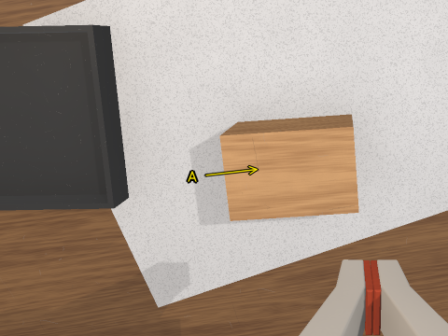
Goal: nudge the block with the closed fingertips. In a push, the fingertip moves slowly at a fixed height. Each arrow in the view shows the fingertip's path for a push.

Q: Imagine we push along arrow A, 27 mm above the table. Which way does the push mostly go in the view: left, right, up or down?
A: right

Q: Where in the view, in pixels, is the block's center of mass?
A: [294, 164]

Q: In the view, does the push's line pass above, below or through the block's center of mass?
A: Through it

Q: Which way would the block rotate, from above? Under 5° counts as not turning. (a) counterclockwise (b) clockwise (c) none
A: c
